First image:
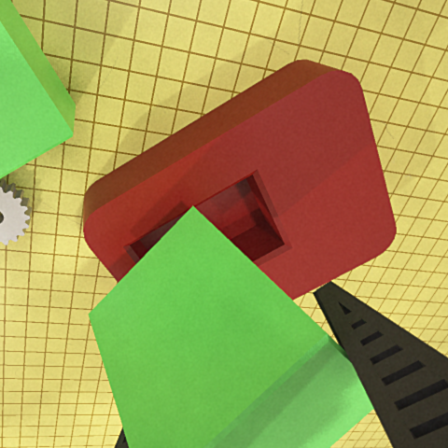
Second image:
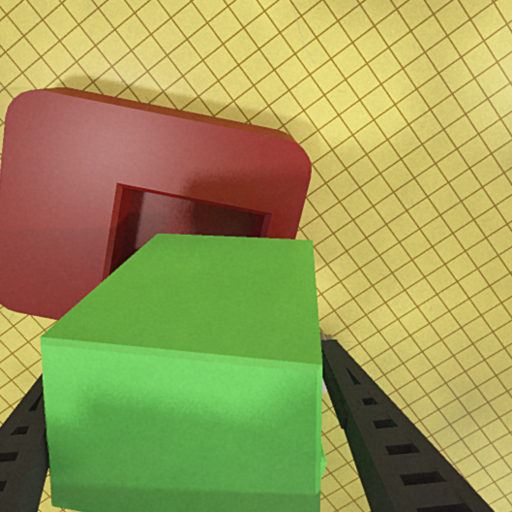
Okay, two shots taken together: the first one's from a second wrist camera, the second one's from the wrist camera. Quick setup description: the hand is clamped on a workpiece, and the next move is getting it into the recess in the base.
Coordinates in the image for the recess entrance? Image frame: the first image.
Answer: [211, 247]
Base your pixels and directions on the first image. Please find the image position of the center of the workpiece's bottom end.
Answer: [171, 285]
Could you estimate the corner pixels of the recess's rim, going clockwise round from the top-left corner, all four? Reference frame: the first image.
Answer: [129, 247], [254, 176], [286, 246], [174, 307]
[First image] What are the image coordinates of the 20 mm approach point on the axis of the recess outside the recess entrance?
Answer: [225, 276]
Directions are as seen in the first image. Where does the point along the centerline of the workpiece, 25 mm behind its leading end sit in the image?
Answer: [198, 326]
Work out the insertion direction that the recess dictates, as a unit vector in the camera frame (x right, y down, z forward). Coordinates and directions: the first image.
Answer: [-0.15, -0.52, 0.84]
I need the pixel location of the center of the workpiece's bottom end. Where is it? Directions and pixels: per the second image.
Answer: [233, 287]
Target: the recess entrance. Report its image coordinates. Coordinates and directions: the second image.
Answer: [184, 249]
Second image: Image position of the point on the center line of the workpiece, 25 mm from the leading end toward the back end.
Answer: [219, 322]
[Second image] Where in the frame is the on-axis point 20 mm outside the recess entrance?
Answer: [178, 274]
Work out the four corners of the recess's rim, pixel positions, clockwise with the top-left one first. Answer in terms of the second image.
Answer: [121, 188], [265, 217], [244, 307], [107, 280]
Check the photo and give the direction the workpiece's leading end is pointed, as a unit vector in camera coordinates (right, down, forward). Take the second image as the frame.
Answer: [0.19, -0.12, 0.97]
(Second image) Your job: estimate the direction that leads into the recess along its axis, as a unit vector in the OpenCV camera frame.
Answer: [0.02, -0.20, 0.98]
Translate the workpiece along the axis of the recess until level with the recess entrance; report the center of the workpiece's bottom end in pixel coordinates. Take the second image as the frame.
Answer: [233, 268]
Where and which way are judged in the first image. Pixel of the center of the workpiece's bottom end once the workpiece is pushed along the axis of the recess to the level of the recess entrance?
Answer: [165, 264]
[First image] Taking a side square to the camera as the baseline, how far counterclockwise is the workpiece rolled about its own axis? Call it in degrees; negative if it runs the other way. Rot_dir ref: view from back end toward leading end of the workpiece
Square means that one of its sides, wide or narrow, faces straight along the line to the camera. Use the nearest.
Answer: +15
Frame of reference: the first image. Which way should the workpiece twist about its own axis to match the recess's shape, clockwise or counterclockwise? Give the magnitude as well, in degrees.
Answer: 13° clockwise
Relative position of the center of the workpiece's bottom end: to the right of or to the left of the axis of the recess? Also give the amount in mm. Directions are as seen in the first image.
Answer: 19.8 mm left
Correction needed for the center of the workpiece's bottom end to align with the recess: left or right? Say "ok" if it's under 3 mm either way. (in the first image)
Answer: right
